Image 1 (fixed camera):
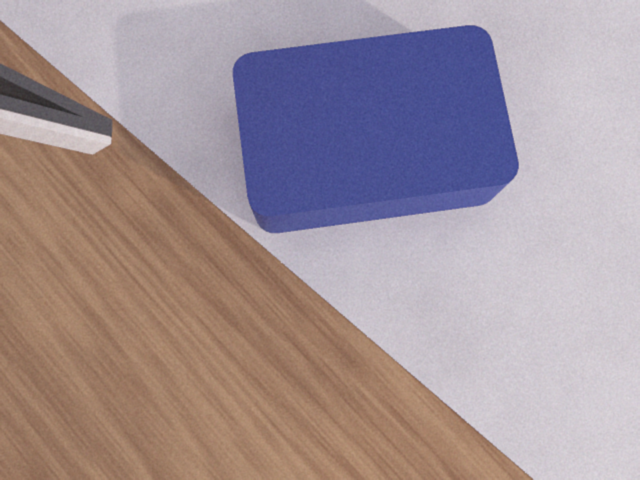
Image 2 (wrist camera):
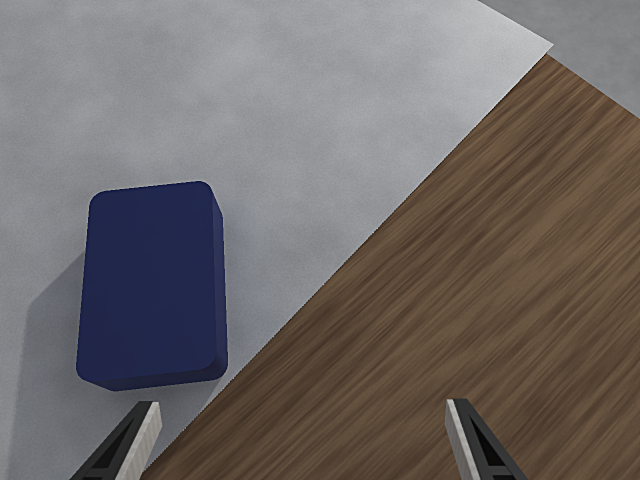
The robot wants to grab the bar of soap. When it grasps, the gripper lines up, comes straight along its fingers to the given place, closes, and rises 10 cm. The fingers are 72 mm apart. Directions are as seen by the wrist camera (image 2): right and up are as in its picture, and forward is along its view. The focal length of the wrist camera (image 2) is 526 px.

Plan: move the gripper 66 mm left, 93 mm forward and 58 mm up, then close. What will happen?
It's held firmly, and lifts cleanly.
